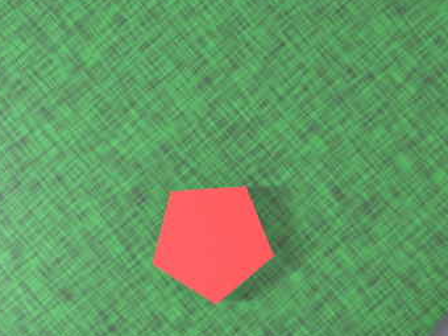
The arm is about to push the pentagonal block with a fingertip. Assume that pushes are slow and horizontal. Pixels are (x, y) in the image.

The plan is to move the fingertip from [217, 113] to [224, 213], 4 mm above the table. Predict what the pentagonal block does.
It slides, and turns clockwise by about 10° (seen from above).
